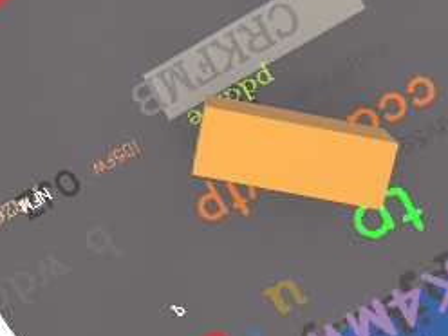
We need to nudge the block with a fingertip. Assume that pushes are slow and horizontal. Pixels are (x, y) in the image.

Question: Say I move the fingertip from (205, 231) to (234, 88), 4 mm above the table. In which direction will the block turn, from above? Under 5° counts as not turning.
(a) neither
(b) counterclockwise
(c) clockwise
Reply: c

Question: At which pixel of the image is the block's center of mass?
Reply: (291, 150)

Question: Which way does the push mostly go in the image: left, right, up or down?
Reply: up
